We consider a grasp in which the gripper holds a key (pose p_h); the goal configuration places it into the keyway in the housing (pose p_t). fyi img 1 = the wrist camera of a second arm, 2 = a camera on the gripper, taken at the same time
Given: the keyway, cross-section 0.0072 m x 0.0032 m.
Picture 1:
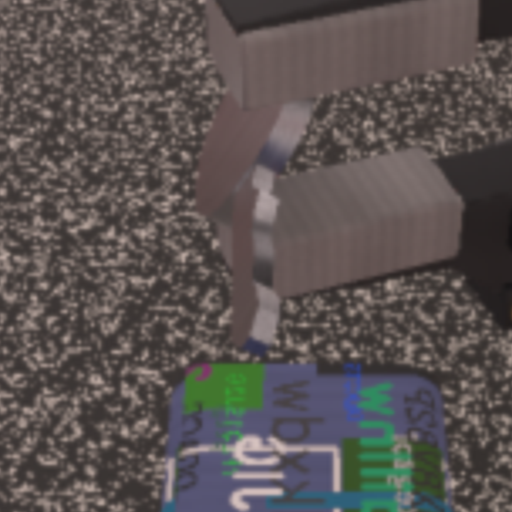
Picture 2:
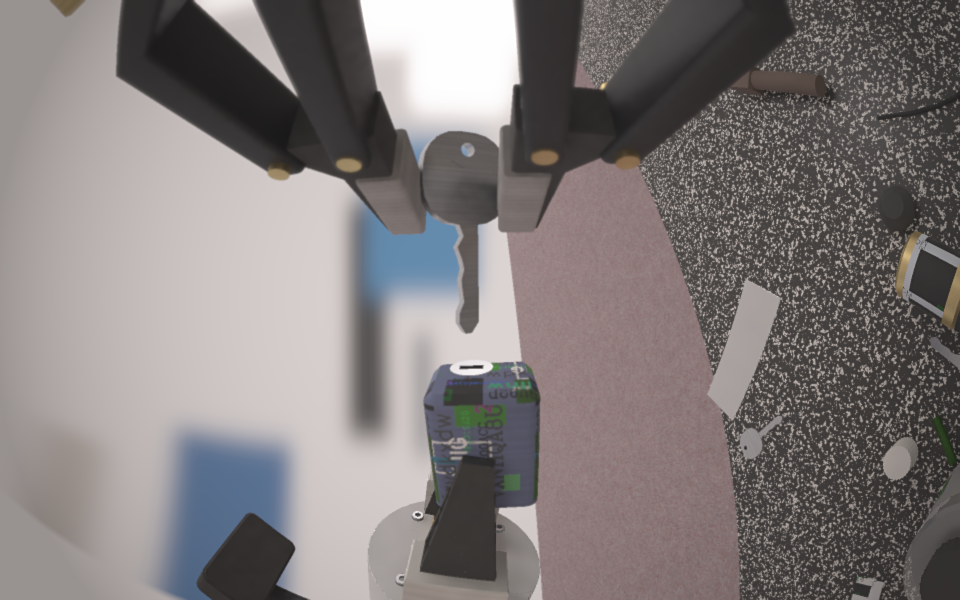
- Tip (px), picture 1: (255, 346)
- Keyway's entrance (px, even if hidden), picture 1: (232, 428)
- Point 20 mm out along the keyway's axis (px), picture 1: (239, 295)
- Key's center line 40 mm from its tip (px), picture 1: (256, 134)
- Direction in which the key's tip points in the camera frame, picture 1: [0.03, 0.66, -0.75]
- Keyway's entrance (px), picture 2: (471, 367)
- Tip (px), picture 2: (466, 332)
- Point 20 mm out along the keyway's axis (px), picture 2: (467, 300)
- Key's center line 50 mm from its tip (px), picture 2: (464, 153)
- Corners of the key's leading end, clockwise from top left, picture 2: (461, 332), (467, 331), (472, 333), (465, 333)
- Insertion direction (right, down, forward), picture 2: [0.04, 0.98, 0.17]
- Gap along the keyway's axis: 11.2 mm
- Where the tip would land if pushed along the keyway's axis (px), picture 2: (468, 369)
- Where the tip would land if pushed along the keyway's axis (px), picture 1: (253, 424)
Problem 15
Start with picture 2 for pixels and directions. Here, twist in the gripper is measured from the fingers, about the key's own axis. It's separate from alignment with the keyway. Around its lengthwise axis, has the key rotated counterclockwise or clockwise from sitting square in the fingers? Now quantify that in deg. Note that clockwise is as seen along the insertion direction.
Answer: Counterclockwise, 31°
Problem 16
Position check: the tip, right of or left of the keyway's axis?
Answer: Left
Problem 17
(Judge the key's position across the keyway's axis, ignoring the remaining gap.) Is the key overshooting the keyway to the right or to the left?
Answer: left
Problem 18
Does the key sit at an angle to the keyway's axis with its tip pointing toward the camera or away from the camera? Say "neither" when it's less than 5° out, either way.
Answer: neither
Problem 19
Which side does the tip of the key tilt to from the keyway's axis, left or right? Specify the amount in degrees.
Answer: Left, 2°
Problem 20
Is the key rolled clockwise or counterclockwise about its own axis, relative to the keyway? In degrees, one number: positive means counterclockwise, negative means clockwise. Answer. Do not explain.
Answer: 31
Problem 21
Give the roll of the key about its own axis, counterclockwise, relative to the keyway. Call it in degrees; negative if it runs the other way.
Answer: 31
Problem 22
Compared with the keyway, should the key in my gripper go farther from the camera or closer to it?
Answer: It should go farther from the camera.
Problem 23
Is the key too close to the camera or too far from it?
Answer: Too close
